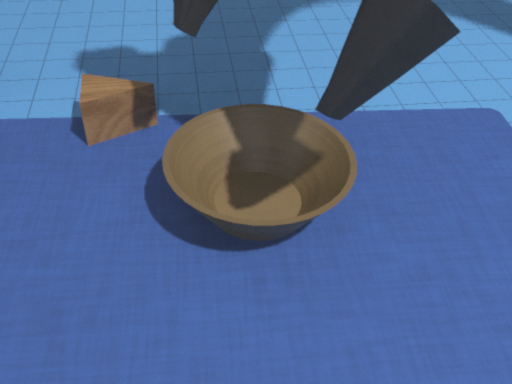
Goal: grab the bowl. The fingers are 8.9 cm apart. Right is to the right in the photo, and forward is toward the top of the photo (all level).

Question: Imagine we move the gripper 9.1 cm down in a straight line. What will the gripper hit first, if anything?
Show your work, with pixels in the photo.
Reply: Path of the gripper's tip: [248, 69] to [244, 214]
Height above the table: 9.2 cm to 0.1 cm
After 5.5 cm, a finger hits the bowl at [314, 210].
Answer: The bowl
